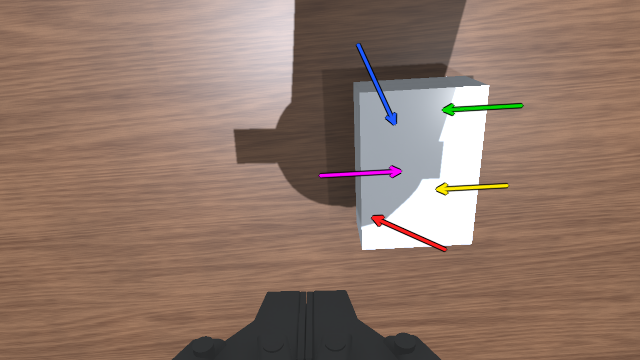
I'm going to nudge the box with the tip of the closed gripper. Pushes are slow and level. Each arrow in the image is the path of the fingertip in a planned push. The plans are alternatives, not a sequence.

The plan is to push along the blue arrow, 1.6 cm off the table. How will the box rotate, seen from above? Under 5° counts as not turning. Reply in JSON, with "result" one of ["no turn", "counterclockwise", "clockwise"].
{"result": "no turn"}

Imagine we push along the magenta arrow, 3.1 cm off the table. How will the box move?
It slides along with almost no turn.

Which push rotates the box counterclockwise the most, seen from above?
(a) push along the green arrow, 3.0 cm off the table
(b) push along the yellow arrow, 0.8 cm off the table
(a)
